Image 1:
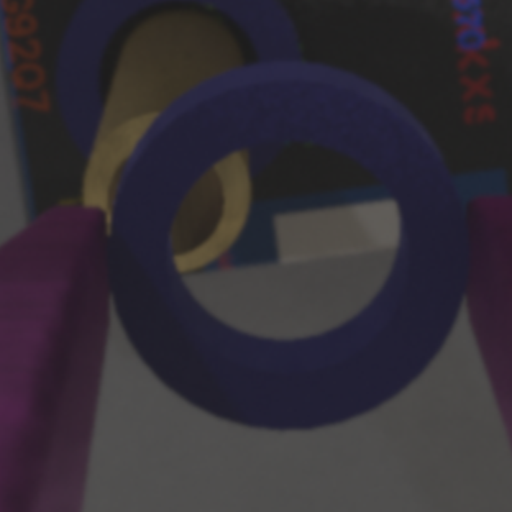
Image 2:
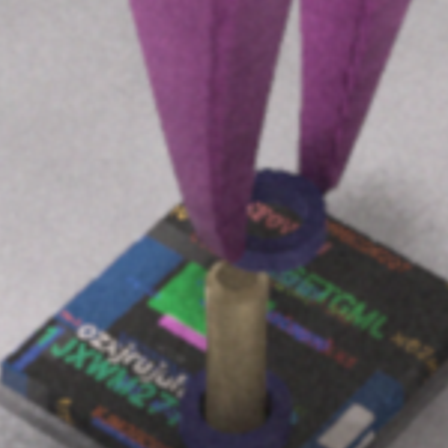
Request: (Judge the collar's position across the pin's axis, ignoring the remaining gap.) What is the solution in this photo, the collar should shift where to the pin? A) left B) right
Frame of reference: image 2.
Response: A
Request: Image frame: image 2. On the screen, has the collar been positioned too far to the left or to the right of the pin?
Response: It has been positioned too far to the right.
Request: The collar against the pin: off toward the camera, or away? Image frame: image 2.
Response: away
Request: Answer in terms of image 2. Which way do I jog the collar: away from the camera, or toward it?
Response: toward
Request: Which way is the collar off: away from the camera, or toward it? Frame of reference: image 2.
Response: away
